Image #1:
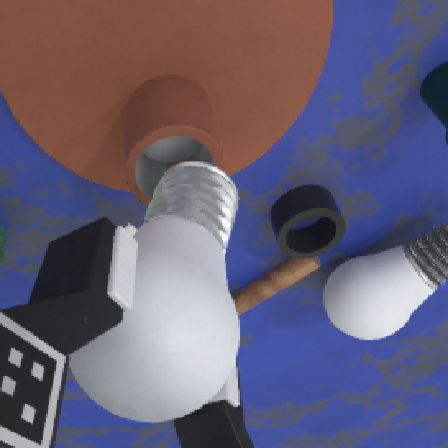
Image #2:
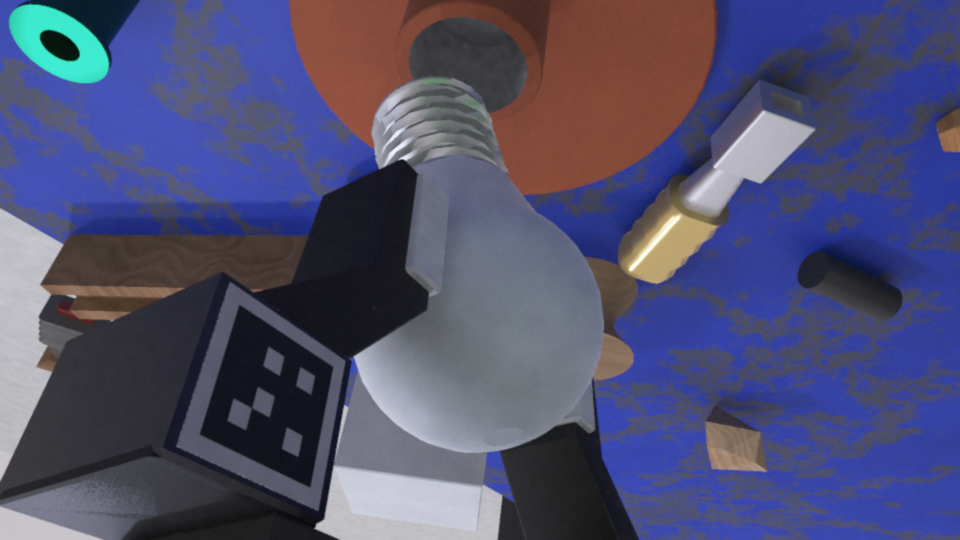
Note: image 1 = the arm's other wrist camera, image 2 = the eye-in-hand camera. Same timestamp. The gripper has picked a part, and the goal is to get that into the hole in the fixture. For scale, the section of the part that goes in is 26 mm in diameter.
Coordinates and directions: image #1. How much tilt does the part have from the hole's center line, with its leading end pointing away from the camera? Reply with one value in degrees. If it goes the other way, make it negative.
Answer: 0
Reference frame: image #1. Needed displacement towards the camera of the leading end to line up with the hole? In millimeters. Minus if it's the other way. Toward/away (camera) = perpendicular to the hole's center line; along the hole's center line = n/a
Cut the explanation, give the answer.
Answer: -2
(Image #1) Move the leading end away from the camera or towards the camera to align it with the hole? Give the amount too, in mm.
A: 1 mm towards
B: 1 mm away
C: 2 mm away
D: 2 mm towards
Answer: C
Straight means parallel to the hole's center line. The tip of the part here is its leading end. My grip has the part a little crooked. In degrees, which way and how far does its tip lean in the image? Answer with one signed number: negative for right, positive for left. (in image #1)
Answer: -19°
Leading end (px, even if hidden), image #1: (198, 193)
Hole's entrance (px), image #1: (175, 172)
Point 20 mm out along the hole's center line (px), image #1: (180, 210)
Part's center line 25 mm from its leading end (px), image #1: (179, 250)
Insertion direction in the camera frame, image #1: [-0.05, -0.75, 0.66]
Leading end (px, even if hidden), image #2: (430, 122)
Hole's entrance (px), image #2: (467, 69)
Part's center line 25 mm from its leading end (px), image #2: (449, 204)
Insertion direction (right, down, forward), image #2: [0.13, -0.81, 0.57]
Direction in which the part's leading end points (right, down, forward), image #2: [-0.19, -0.77, 0.61]
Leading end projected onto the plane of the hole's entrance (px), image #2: (441, 76)
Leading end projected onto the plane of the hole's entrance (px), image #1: (193, 165)
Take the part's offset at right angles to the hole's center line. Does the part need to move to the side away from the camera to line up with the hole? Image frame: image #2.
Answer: No
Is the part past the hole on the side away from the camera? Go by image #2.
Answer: Yes
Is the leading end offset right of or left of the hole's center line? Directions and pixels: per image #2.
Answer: Left
